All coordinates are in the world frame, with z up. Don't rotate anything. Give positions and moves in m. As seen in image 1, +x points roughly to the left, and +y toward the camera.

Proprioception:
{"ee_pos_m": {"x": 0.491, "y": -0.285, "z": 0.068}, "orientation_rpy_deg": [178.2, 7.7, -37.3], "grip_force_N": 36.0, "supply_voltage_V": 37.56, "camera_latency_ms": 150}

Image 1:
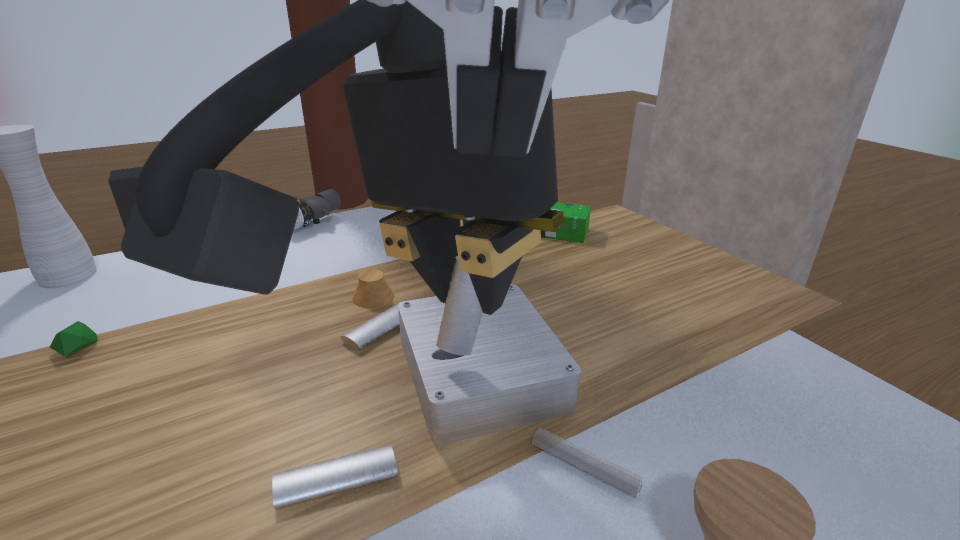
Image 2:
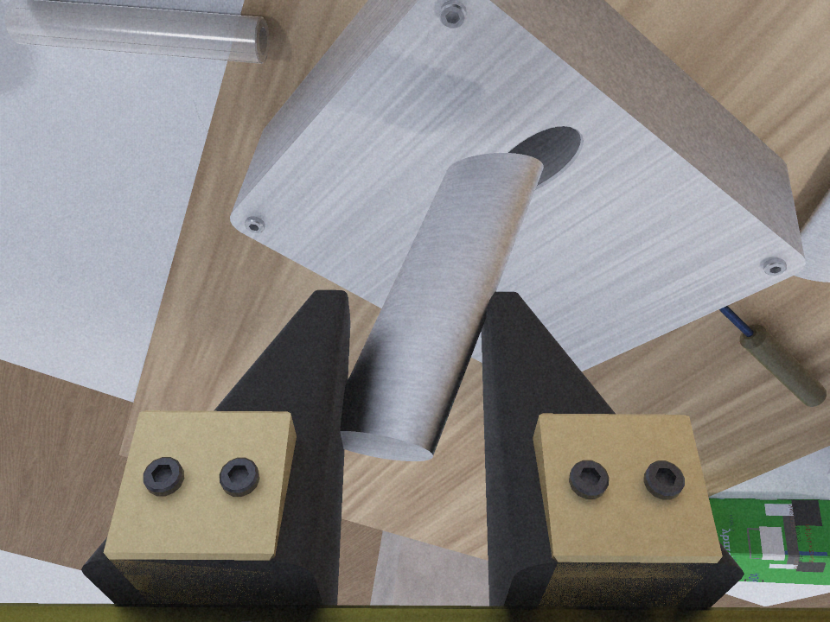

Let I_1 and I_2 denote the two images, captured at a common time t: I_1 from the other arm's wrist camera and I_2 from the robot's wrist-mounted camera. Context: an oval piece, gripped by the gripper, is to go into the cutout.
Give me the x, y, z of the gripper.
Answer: {"x": 0.491, "y": -0.285, "z": 0.068}
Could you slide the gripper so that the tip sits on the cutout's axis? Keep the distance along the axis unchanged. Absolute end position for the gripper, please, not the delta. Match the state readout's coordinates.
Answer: {"x": 0.493, "y": -0.295, "z": 0.068}
